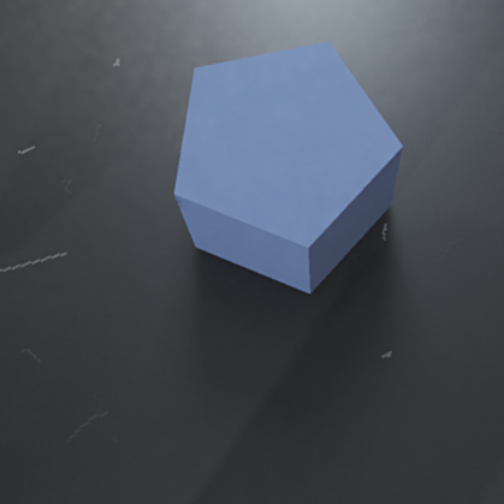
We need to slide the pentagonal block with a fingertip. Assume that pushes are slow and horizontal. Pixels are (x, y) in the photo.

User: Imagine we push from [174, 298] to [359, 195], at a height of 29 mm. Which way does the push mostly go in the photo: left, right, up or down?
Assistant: right

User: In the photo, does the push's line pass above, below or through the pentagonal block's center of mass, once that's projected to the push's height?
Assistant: Below it

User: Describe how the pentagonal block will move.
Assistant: It slides, and turns counterclockwise by about 45° (seen from above).
